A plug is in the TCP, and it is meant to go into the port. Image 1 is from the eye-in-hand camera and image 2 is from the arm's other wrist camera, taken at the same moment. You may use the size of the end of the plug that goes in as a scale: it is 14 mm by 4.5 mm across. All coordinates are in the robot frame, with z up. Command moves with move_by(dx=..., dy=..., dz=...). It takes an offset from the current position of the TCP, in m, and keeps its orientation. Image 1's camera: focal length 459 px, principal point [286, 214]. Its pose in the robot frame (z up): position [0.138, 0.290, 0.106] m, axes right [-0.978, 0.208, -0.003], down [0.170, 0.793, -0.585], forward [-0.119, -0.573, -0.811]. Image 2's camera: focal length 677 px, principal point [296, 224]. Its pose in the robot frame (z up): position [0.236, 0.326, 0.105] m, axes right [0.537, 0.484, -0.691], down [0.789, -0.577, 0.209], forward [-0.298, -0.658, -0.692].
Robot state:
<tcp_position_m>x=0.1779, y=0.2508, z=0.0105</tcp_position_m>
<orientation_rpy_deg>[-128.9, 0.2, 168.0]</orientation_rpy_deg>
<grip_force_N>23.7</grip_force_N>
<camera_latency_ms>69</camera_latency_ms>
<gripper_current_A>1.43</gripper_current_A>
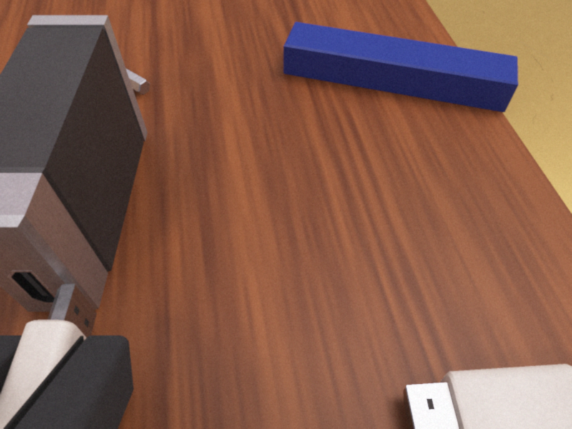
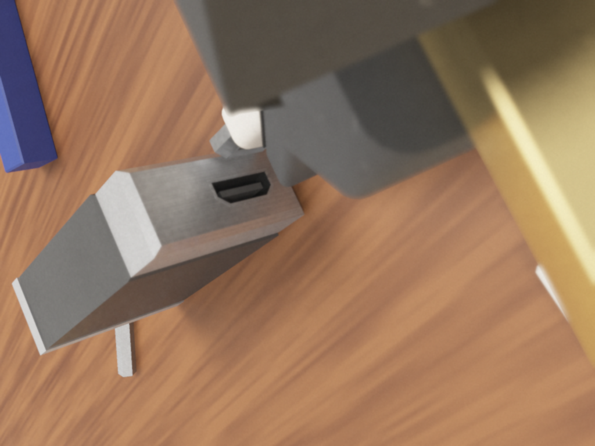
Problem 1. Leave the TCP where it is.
move_by(dx=0.0000, dy=0.0000, dz=0.0000)
